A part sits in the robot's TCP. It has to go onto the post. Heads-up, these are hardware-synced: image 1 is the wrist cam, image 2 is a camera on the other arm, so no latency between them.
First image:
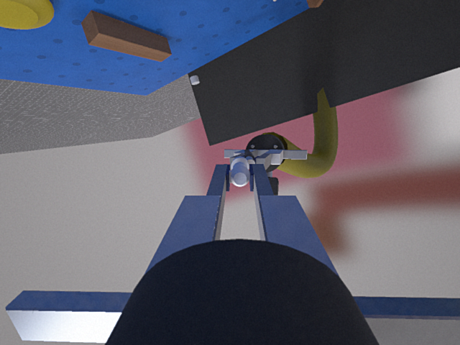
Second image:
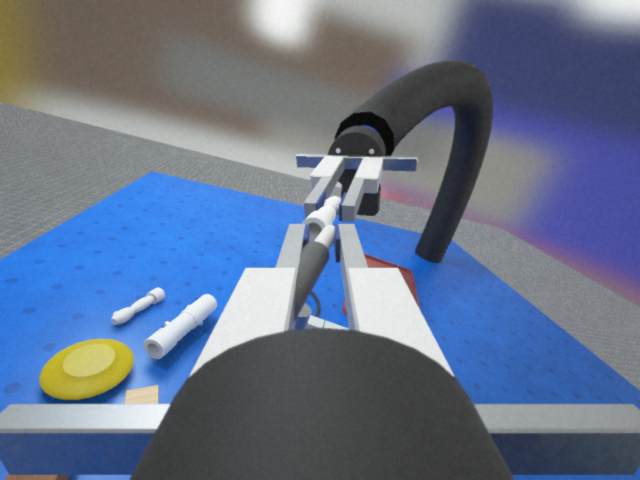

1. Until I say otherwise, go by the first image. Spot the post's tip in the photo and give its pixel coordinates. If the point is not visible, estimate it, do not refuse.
[250, 164]
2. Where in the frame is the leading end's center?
[239, 164]
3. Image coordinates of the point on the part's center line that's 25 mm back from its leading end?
[240, 169]
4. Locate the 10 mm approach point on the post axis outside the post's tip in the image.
[250, 165]
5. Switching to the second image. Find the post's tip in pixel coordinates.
[330, 232]
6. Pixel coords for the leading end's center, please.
[313, 230]
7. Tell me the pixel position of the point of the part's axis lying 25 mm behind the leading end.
[324, 217]
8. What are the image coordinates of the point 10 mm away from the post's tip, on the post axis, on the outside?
[334, 227]
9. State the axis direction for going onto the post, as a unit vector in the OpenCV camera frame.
[-0.25, 0.35, -0.90]
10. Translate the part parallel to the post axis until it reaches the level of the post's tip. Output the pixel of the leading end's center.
[313, 230]
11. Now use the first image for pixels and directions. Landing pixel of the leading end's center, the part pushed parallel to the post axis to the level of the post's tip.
[239, 164]
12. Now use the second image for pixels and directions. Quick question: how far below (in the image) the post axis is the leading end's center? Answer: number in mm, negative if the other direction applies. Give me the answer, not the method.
-1
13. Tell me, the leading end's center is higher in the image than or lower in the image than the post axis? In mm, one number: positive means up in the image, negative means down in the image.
+1
